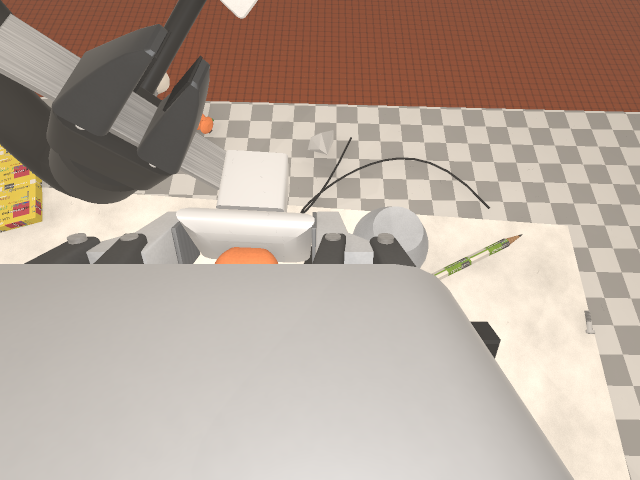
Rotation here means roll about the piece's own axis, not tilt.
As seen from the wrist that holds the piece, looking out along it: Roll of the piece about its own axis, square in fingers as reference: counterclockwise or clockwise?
Clockwise
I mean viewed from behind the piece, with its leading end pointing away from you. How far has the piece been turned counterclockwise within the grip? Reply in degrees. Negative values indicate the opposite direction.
-4
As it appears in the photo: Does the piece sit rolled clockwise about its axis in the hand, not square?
Yes
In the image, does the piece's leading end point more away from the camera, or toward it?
Away
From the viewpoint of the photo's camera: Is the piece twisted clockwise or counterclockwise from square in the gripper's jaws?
Clockwise
